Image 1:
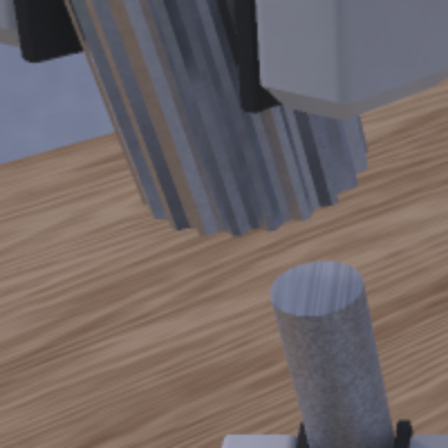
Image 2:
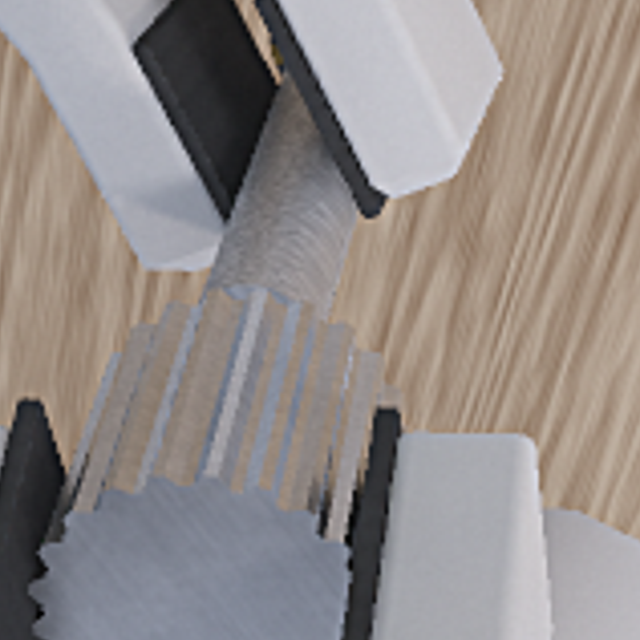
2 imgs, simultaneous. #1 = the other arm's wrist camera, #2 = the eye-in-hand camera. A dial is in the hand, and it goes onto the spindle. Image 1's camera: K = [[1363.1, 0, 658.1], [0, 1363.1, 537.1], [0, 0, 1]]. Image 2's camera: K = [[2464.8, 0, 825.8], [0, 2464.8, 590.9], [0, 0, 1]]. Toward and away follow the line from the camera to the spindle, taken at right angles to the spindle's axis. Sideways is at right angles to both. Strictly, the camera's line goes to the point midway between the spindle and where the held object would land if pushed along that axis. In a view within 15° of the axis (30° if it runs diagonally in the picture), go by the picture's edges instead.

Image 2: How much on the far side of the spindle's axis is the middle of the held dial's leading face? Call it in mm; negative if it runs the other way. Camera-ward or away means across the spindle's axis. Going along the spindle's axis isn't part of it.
-2.1
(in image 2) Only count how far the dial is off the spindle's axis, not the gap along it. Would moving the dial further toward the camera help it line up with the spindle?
No
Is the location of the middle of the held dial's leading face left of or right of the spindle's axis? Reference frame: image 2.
Right
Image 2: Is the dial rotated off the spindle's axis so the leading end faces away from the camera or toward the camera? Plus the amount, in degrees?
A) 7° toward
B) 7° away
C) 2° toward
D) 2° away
D
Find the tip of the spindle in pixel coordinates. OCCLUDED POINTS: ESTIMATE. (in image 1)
(316, 287)
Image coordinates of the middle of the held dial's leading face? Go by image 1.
(256, 171)
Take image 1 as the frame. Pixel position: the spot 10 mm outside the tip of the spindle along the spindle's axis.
(292, 184)
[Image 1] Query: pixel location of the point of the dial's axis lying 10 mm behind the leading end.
(218, 52)
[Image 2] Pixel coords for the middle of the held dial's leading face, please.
(254, 423)
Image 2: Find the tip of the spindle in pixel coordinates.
(254, 340)
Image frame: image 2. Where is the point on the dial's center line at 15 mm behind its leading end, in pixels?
(217, 570)
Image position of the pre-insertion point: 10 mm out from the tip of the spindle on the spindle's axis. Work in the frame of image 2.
(225, 428)
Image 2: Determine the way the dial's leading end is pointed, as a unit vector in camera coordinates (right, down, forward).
[-0.05, -0.58, 0.81]
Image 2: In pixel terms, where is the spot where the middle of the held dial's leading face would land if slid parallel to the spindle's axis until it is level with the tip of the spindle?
(286, 321)
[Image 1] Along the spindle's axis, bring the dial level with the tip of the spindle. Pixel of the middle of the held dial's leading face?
(286, 291)
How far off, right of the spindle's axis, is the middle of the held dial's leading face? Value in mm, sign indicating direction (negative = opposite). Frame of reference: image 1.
-2.5
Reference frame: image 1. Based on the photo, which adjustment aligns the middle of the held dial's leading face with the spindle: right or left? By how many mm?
Right, 2.5 mm
